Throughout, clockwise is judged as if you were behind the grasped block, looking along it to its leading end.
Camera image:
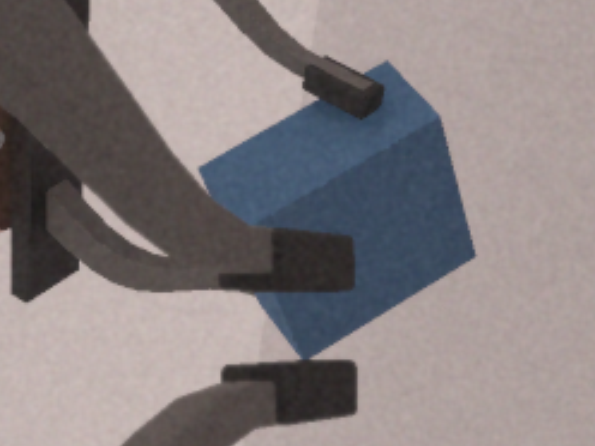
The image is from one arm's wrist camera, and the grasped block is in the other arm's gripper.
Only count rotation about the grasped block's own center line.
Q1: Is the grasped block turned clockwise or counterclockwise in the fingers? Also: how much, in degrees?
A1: clockwise, 24 deg
